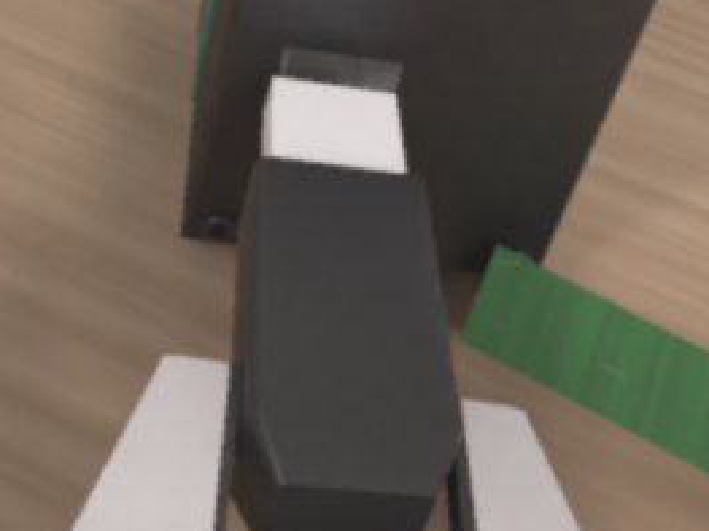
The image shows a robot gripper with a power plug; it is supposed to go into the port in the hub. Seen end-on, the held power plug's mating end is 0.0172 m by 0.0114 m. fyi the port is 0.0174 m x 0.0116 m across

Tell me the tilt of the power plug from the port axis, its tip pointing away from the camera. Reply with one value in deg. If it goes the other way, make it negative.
-1
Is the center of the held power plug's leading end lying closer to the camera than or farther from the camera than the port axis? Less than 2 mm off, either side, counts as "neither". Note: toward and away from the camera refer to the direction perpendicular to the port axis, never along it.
neither
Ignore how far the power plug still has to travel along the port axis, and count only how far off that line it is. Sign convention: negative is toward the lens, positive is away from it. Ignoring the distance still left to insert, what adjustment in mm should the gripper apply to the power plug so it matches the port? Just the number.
0.8
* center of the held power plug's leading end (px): (325, 115)
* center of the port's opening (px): (336, 86)
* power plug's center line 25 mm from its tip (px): (333, 265)
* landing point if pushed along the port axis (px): (324, 82)
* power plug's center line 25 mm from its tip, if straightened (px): (334, 264)
